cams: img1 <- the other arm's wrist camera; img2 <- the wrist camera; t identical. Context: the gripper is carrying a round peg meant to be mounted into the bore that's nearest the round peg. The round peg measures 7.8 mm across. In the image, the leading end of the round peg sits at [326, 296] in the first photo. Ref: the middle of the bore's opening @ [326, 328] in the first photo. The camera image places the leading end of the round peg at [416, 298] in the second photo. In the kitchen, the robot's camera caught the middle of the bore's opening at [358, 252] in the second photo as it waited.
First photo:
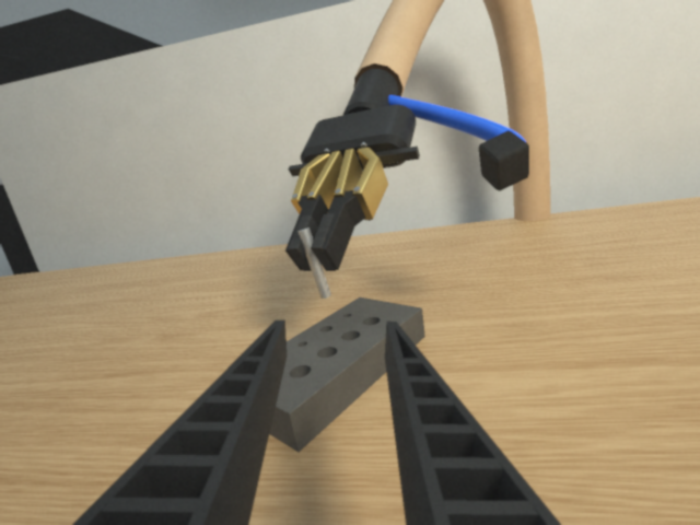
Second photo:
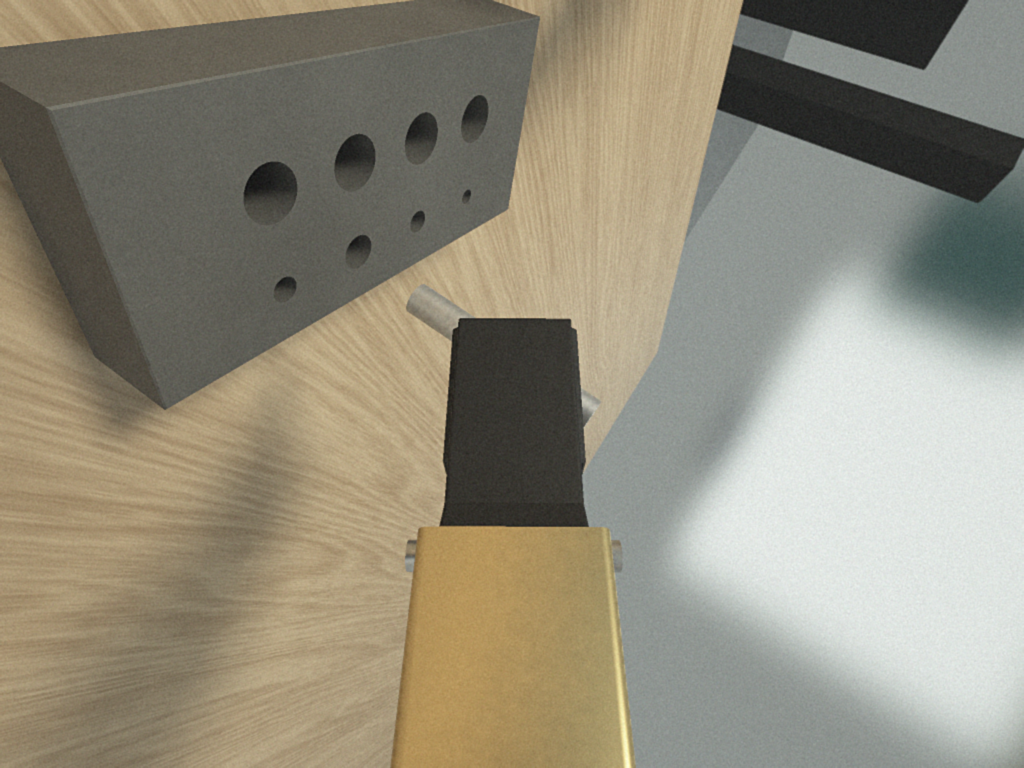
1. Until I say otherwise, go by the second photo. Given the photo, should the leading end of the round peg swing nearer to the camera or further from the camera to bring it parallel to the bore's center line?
Further
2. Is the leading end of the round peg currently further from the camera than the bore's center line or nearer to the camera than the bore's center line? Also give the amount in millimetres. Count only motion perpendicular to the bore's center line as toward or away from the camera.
Nearer, 4.0 mm
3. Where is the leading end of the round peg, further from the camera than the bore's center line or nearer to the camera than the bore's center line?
Nearer
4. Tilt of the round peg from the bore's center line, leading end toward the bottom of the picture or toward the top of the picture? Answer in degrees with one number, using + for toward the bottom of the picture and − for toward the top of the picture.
-5
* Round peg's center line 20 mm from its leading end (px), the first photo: [317, 270]
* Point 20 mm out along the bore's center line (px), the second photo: [419, 285]
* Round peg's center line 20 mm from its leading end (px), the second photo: [484, 343]
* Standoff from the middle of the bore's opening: 23.3 mm
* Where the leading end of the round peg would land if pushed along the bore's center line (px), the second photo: [344, 257]
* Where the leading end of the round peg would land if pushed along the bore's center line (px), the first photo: [331, 326]
